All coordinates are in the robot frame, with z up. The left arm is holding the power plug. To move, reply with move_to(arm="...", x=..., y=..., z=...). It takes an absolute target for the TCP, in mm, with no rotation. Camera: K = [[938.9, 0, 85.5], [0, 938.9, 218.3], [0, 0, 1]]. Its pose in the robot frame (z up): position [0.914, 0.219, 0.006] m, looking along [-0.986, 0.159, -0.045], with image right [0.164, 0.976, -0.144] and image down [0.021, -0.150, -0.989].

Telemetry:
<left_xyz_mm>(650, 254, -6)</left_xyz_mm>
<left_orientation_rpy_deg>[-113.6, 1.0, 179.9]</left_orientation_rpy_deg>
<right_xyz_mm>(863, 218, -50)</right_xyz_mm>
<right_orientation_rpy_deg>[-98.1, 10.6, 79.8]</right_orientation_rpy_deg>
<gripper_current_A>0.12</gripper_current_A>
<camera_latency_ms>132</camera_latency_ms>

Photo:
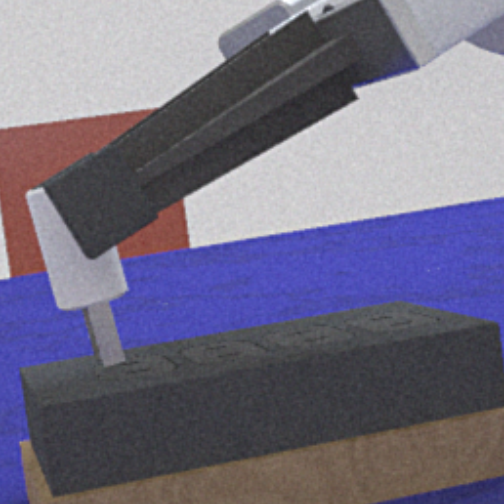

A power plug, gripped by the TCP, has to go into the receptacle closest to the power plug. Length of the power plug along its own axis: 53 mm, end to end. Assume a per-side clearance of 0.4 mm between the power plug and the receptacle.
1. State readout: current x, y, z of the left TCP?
(650, 254, -6)
